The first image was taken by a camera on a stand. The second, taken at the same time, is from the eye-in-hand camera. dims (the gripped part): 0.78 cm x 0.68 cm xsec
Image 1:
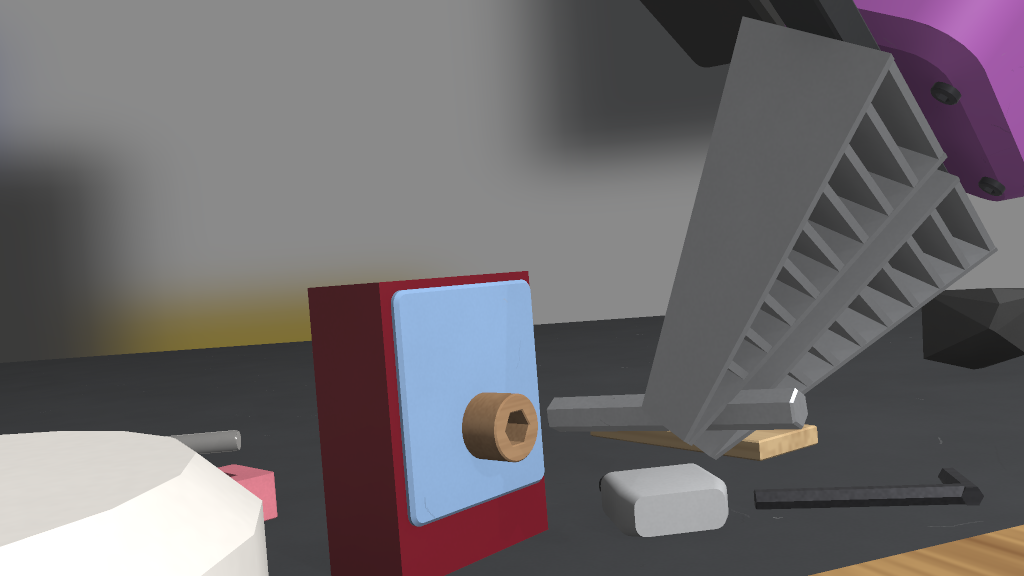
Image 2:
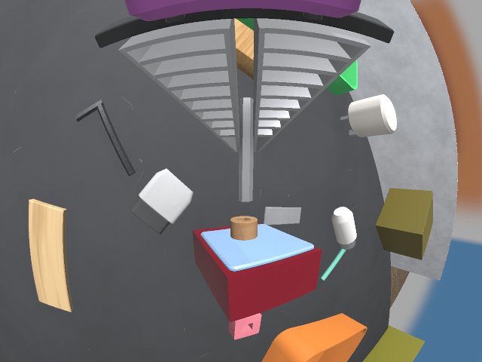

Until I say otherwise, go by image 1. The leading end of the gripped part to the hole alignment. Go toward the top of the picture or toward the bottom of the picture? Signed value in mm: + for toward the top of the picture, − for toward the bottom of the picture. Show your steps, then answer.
Tip at (555, 414), hole at (517, 427)
Gap along the axis ≈ 10.9 mm
Pushed straight in, it lands at (518, 412)
Its miss has a component of 15.1 px toward the top of the picture
Scale that way ≈ 4.34 px/mm
Offset = 15.1 / 4.34 = 3.5 mm
Answer: -3.5
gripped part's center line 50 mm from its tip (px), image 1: (764, 409)
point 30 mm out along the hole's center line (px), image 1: (627, 435)
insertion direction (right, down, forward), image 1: [-0.77, 0.05, 0.64]
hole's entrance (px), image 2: (243, 218)
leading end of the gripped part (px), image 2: (245, 201)
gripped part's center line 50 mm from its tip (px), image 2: (246, 111)
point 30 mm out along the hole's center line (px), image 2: (243, 167)
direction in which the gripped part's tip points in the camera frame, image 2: [-0.01, 0.99, 0.11]
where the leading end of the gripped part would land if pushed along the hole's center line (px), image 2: (245, 220)
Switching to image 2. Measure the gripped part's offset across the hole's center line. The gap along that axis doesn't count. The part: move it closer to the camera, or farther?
Farther
